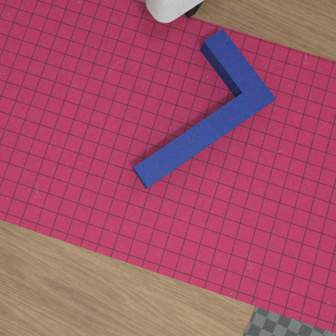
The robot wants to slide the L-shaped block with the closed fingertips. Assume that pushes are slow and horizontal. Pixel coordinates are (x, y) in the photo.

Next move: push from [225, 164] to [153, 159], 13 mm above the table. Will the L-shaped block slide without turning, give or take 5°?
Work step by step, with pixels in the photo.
In the photo, it goes mostly left.
The center of mass is at [211, 113].
The push's line passes below the center of mass.
Pushing left, below the center of mass, turns it clockwise.
Answer: No
